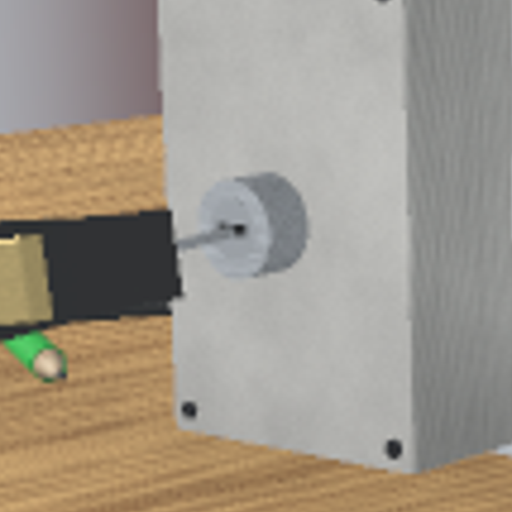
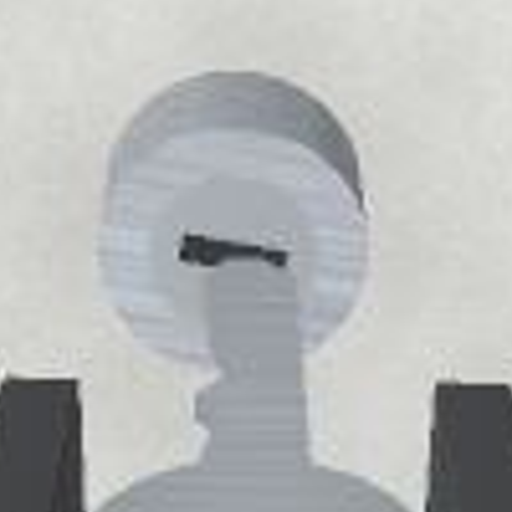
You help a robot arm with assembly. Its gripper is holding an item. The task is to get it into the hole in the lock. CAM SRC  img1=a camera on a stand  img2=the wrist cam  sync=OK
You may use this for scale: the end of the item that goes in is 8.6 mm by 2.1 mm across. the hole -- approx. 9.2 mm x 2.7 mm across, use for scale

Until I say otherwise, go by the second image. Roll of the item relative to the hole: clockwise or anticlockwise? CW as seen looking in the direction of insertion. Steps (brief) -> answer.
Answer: Across its tip, its midline runs from (228, 268) to (259, 268)
Matched to the hole, that would run from (229, 266) to (258, 271)
So it's rolled about 11° anticlockwise
So: anticlockwise
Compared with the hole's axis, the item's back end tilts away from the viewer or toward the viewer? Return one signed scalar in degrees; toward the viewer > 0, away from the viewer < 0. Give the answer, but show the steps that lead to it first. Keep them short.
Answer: Tip at (243, 268)
30 mm back along its center line: (251, 472)
If it were straight, that would be at (244, 458)
The difference has a component of 14.3 px away from the viewer
At about 11.72 px/mm, that's 14.3 / 11.72 = 1.2 mm
Its back end leans asin(1.2 / 30) = 2° that way, so its tip points toward the viewer
So: -2
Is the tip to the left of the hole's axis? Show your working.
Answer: Tip at (243, 268), hole at (233, 256)
Gap along the axis ≈ 2.0 mm
Pushed straight in, it lands at (243, 257)
Its miss has a component of 10.3 px to the right
Scale that way ≈ 11.61 px/mm
Offset = 10.3 / 11.61 = 0.9 mm
So: no
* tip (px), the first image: (229, 231)
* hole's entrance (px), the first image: (233, 230)
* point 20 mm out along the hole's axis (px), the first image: (171, 242)
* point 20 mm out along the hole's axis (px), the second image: (232, 372)
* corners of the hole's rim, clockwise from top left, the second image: (183, 232), (289, 251), (282, 279), (178, 260)
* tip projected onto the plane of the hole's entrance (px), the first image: (235, 230)
